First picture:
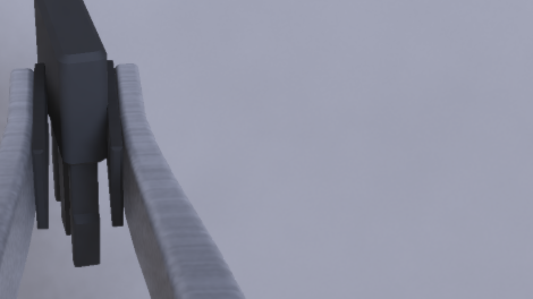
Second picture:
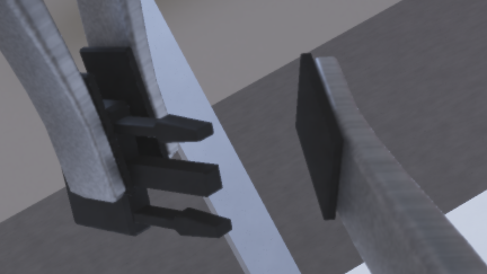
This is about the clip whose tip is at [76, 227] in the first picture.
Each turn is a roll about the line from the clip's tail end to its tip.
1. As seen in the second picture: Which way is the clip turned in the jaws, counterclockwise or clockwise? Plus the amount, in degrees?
Clockwise, 9°
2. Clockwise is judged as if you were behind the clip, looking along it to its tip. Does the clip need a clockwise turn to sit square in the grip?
Yes
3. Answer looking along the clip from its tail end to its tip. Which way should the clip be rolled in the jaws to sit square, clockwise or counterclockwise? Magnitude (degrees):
Clockwise, 9°
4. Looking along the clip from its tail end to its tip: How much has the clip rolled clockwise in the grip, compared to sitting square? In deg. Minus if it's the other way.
-9
